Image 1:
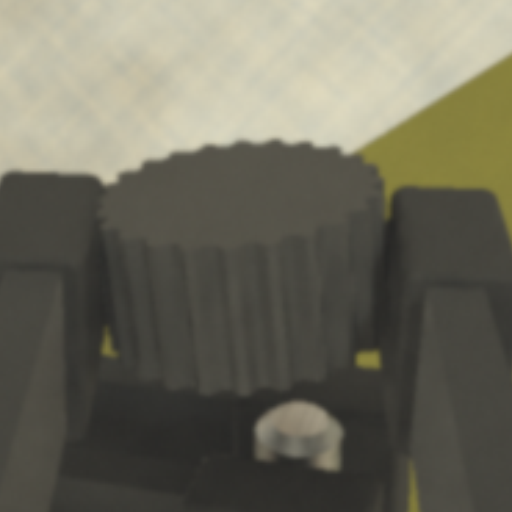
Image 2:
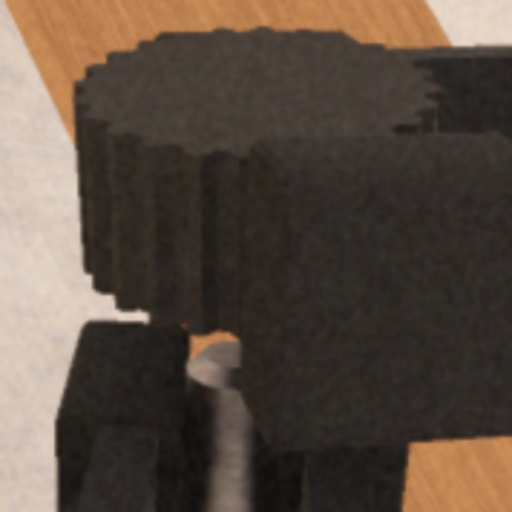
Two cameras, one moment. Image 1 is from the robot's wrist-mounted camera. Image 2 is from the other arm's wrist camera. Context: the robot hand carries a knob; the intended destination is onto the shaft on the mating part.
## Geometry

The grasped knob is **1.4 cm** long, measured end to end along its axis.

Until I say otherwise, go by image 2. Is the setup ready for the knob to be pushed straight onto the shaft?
No. Swing the knob's rear end 3° right and 7° away from the camera, pivoting on its leading end. Move the knob 1.0 mm left and 5.1 mm away from the camera. Then guide it straight on.
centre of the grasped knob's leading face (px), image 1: (250, 323)
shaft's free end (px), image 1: (299, 419)
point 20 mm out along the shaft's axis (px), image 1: (307, 242)
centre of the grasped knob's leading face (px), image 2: (254, 254)
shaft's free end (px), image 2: (236, 353)
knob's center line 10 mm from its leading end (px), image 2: (255, 135)
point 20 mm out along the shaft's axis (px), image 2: (249, 123)
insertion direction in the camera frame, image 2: [-0.04, 0.92, 0.39]
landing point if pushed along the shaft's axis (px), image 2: (247, 379)
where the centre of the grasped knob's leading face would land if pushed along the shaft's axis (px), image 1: (247, 416)
